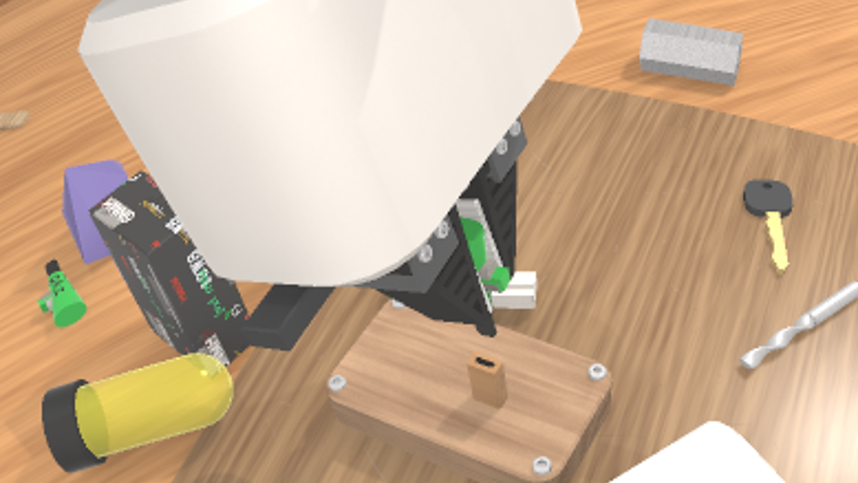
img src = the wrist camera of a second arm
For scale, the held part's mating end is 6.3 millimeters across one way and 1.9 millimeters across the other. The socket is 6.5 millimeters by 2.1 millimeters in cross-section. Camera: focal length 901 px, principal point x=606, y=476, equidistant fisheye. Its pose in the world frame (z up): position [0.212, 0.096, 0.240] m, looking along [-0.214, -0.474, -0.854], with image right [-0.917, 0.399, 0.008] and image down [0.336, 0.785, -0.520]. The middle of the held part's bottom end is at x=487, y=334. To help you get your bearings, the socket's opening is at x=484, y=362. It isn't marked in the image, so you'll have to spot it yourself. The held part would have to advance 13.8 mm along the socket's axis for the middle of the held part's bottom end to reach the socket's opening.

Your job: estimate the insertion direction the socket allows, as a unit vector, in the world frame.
[0.00, 0.00, -1.00]

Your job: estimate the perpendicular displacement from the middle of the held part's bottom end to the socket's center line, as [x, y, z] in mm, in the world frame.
[1.8, -1.7, 0.0]

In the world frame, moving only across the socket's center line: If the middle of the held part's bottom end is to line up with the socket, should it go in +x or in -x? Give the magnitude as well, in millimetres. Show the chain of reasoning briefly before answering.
Move right ≈ -2.1 mm, along [-0.98, 0.21, 0.00]
Move away from the camera ≈ 1.3 mm, along [-0.21, -0.98, 0.00]
x: -2.1 × -0.98 + 1.3 × -0.21 = 1.8 mm
=> +x, 1.8 mm

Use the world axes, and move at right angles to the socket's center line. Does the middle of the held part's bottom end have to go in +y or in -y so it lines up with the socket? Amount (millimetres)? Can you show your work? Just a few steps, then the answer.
Move right ≈ -2.1 mm, along [-0.98, 0.21, 0.00]
Move away from the camera ≈ 1.3 mm, along [-0.21, -0.98, 0.00]
y: -2.1 × 0.21 + 1.3 × -0.98 = -1.7 mm
=> -y, 1.7 mm

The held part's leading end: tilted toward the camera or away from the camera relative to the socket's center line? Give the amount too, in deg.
Unclear from this view: probably between 22° toward and 16° away. I'd look again from closer, or from another side.

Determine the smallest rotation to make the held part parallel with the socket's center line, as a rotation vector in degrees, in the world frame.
[-3, -5, 0]

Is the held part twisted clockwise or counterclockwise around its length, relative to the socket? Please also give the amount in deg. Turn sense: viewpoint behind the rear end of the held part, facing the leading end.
Can't tell exactly from this view: somewhere between 6° clockwise and 25° counterclockwise. A closer look or another angle would help.

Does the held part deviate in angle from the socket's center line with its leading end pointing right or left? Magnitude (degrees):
Can't tell exactly from this view: probably between 21° left and 17° right. A closer look or another angle would help.

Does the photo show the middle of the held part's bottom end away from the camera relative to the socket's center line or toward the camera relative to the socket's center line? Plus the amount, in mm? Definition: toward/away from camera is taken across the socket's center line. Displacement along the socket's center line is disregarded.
Toward, 1.3 mm

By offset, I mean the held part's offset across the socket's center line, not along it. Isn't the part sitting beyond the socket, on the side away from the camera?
No

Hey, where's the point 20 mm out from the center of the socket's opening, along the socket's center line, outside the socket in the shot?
x=477, y=317

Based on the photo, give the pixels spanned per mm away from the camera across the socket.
2.6

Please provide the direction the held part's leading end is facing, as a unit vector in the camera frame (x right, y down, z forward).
[0.10, 0.53, 0.84]

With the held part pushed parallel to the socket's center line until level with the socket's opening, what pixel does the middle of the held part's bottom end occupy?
x=492, y=364

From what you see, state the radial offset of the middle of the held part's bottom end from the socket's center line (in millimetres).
2.5 mm
